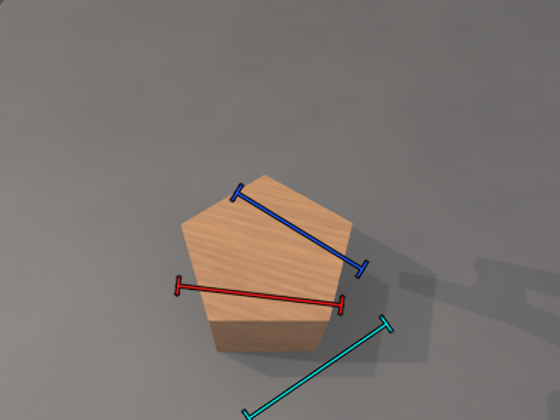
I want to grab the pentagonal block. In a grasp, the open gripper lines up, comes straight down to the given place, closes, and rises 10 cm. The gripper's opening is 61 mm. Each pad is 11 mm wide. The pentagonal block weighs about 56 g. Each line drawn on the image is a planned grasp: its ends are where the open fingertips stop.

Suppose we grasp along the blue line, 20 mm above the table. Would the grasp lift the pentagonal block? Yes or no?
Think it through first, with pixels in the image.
Open fingertips: (236, 192) and (362, 269)
Way in: clear.
The fingers overlap it by 16 mm from their tips.
Width at the pads: 44 mm
Once gripped, the pads press on it about 20° from head-on.
Weight: about 56 g
Center of mass: (265, 270), 24 mm horizontally from the middle of where it's gripped
The pads can hold that.
Answer: Yes
